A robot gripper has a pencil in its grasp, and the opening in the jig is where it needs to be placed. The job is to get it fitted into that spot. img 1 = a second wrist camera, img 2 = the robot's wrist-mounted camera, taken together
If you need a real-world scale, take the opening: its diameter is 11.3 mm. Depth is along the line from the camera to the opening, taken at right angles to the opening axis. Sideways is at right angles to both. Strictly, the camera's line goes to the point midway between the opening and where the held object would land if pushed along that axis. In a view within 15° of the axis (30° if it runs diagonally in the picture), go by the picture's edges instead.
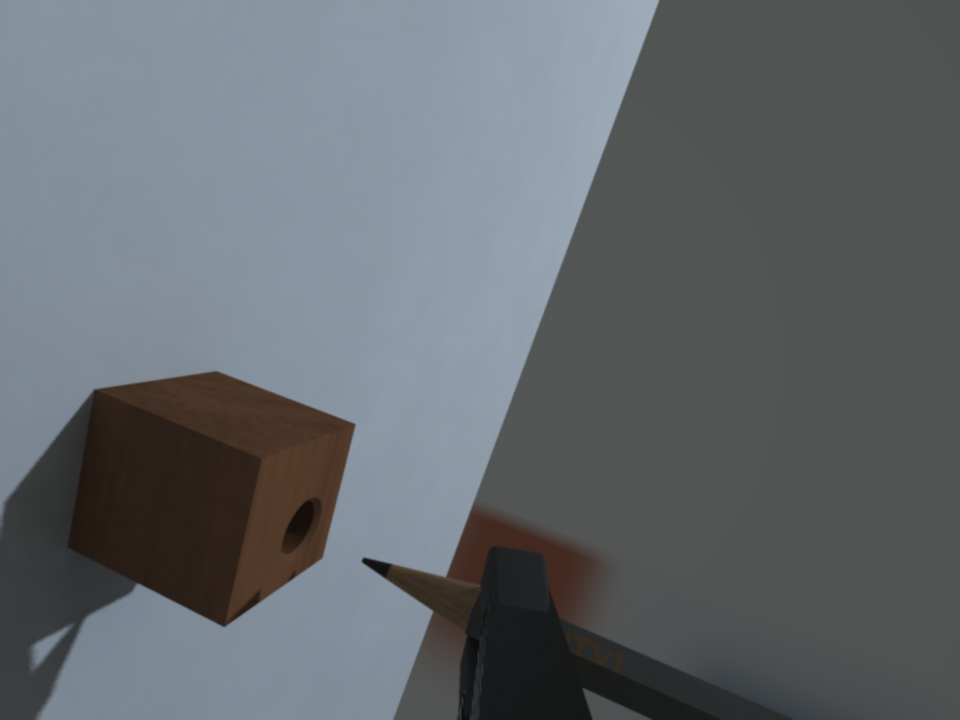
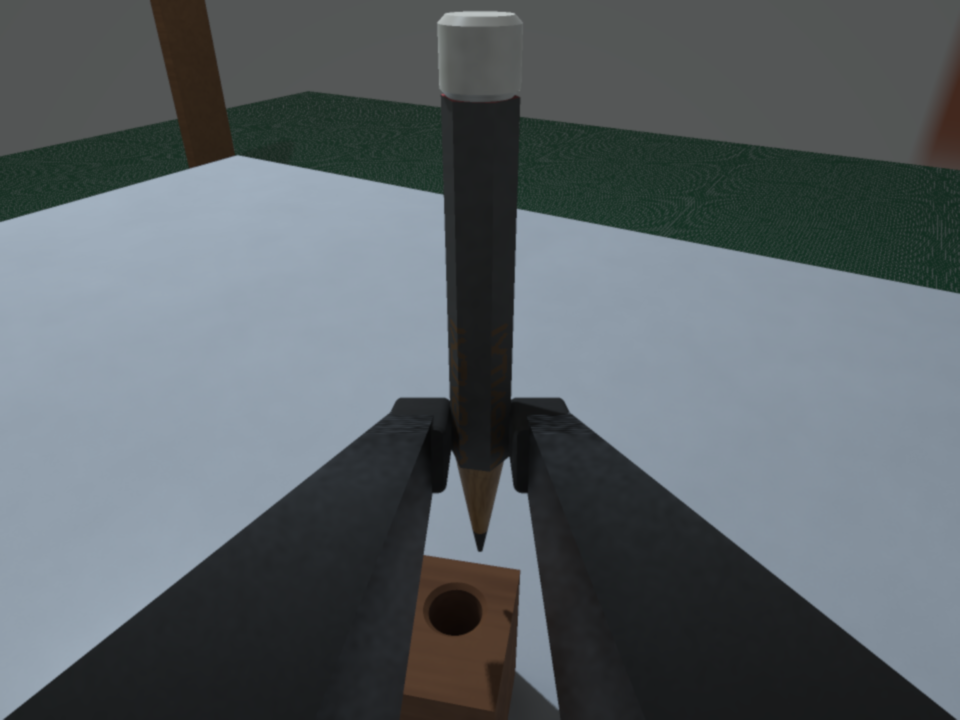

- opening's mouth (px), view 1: (302, 529)
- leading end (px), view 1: (363, 559)
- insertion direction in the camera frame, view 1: [-0.92, -0.30, 0.27]
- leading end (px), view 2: (480, 550)
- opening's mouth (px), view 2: (455, 608)
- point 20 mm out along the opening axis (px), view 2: (453, 541)
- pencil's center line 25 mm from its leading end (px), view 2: (480, 455)
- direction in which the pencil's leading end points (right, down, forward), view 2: [0.00, 0.85, 0.53]
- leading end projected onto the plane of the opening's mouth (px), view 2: (480, 589)
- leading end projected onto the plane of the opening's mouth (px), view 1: (313, 537)

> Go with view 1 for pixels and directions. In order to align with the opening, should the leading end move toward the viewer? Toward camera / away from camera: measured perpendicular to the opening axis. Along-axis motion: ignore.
yes

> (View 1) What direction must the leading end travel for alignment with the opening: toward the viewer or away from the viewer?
toward

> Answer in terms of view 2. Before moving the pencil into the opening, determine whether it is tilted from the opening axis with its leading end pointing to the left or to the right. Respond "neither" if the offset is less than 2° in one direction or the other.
neither

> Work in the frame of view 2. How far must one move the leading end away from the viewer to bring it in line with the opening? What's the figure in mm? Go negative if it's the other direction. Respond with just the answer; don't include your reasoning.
-4.6

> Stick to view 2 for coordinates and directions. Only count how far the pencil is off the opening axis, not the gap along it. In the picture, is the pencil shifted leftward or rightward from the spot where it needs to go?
It's shifted rightward.

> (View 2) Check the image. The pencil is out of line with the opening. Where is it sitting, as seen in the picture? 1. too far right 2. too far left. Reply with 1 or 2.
1
